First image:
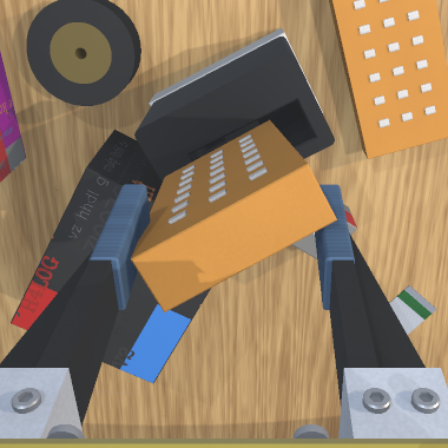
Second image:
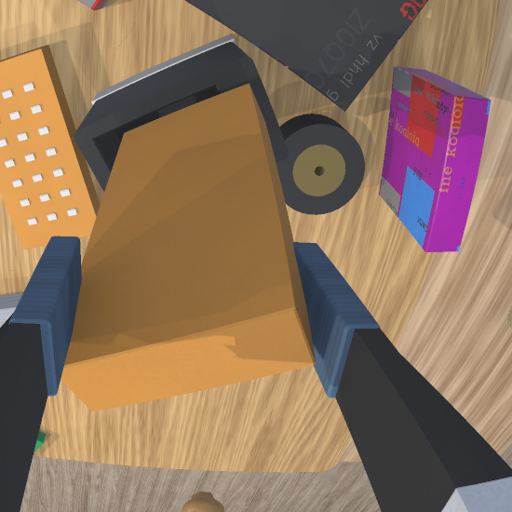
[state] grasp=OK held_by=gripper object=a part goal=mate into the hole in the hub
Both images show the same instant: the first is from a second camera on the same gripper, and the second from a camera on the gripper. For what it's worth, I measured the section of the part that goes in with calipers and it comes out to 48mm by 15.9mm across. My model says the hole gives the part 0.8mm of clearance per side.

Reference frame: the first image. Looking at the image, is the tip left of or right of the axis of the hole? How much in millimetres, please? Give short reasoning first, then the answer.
Tip at x=226, y=165, hole at x=252, y=146
Gap along the axis ≈ 8.2 mm
Pushed straight in, it lands at x=227, y=159
Its miss has a component of 25.1 px left
Scale that way ≈ 2.41 px/mm
Offset = 25.1 / 2.41 = 10.4 mm
Answer: Left, 10.4 mm
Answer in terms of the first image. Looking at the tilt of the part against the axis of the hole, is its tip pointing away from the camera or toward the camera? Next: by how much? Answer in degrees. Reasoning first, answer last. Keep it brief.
If it were straight, the part would be seen about 18° from end-on
It's seen about 10° from end-on
Its tail end leans 18 - 10 = 8° toward the camera, so its tip points away from the camera
Answer: Away, 8°
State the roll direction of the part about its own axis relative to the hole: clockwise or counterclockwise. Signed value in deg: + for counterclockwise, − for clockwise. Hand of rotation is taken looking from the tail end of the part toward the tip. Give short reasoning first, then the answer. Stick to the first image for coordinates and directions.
Across its tip, its midline runs from x=174, y=193 to x=278, y=137
Matched to the hole, that would run from x=174, y=192 to x=279, y=137
So it's rolled about 1° counterclockwise
Answer: 1
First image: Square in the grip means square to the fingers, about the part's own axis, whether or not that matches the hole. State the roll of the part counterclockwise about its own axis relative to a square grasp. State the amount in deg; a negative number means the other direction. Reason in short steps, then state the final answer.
Across its tip, its midline runs from x=174, y=193 to x=278, y=137
Square in the fingers, that would run from x=166, y=166 to x=285, y=164
So it's rolled about 28° counterclockwise
Answer: 28
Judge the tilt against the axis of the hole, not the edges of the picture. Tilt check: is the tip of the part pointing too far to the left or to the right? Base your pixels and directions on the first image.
left
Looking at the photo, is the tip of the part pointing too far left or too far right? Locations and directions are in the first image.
It's pointing too far left.
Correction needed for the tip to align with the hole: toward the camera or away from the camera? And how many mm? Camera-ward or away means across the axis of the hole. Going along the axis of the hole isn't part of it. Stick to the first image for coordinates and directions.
Toward, 5.9 mm
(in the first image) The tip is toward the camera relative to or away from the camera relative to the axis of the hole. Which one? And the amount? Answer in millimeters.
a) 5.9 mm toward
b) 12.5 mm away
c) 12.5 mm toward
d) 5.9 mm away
d
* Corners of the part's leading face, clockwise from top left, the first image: x=164, y=176, x=269, y=119, x=287, y=154, x=184, y=210
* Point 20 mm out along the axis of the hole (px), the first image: x=253, y=161
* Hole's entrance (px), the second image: x=164, y=133
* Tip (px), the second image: x=194, y=126
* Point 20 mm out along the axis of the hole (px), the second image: x=162, y=150
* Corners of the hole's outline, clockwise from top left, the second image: x=94, y=139, x=216, y=86, x=234, y=128, x=115, y=177
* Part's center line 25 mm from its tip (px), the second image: x=192, y=159
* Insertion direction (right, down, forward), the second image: [0.07, -0.56, 0.83]
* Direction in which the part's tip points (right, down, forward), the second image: [0.11, -0.67, 0.73]
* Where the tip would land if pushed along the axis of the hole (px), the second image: x=193, y=120
